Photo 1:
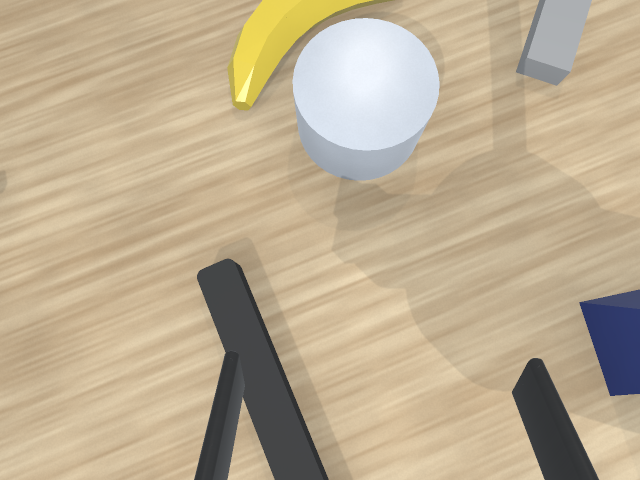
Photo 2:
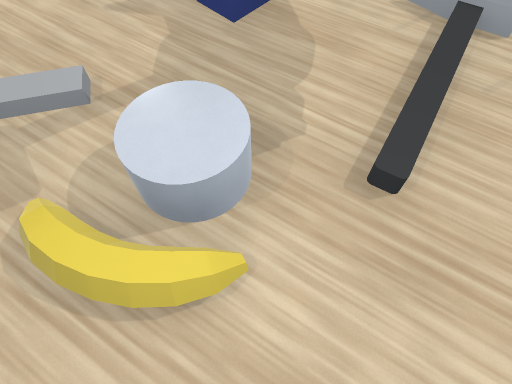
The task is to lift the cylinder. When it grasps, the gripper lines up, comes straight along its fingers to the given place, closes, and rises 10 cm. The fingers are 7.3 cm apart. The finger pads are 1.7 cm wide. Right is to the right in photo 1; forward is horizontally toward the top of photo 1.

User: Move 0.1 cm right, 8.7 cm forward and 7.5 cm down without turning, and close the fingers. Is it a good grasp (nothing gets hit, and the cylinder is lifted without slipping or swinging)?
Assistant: No

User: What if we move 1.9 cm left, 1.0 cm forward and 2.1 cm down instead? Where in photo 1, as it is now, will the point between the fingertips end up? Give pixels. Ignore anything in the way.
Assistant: [311, 331]

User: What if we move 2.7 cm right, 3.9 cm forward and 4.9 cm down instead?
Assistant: [427, 257]

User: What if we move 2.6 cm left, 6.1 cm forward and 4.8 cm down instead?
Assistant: [297, 204]

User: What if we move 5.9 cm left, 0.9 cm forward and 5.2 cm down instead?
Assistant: [211, 332]

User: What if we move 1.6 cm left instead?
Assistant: [318, 372]

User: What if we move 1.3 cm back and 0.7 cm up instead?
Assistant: [385, 431]
